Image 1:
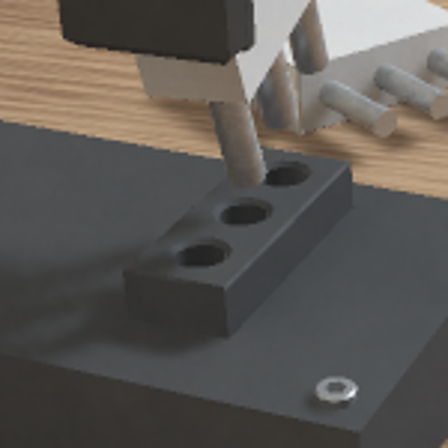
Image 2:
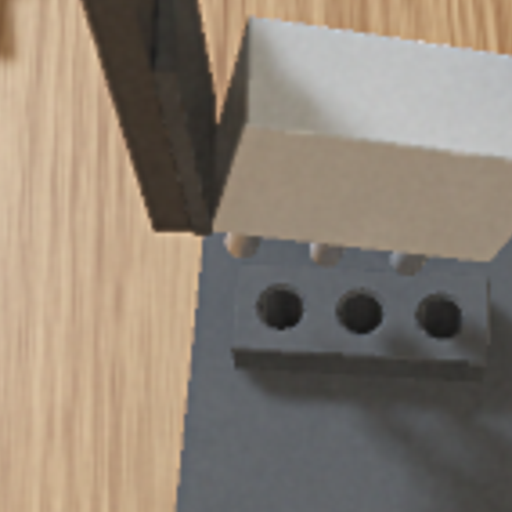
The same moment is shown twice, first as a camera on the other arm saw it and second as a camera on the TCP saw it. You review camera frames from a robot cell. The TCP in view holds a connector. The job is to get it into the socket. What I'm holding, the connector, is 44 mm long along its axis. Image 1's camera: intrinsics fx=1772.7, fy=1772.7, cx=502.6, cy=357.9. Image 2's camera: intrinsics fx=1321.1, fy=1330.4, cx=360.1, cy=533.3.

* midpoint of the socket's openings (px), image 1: (243, 211)
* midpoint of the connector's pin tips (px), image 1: (281, 118)
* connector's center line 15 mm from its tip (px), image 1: (257, 22)
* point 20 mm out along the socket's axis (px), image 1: (232, 69)
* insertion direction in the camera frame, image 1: [-0.01, 0.85, 0.53]
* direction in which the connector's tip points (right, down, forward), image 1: [0.11, 0.70, 0.70]
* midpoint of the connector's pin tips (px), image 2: (325, 251)
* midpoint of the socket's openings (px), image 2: (361, 312)
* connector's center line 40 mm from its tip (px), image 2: (402, 111)
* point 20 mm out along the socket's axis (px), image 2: (361, 249)
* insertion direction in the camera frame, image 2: [0.00, 0.26, 0.97]
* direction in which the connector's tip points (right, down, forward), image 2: [-0.24, 0.20, 0.95]
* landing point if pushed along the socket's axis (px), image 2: (327, 287)
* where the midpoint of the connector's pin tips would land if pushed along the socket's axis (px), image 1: (285, 198)

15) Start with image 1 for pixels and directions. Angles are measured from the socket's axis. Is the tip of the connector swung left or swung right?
It's swung right.

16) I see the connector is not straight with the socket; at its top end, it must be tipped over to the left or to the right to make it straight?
It must be tipped to the right.

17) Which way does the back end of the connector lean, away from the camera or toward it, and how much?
Toward the camera, 12 degrees.

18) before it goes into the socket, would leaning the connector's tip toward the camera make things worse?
no

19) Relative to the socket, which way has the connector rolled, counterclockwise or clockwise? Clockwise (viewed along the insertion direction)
counterclockwise

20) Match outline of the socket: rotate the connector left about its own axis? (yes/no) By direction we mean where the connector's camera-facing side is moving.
yes

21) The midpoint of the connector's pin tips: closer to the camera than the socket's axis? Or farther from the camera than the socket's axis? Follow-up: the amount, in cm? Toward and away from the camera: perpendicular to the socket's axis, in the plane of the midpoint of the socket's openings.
farther, 0.3 cm

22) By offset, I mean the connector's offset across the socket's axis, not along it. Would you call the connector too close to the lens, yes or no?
No

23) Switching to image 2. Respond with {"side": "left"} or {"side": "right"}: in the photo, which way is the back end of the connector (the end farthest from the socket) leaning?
{"side": "right"}

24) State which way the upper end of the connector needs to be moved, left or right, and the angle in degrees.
Left, 14 degrees

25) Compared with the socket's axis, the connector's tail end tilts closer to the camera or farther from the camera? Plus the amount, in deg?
closer, 4 degrees

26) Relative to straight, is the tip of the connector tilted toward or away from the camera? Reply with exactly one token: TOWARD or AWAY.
AWAY
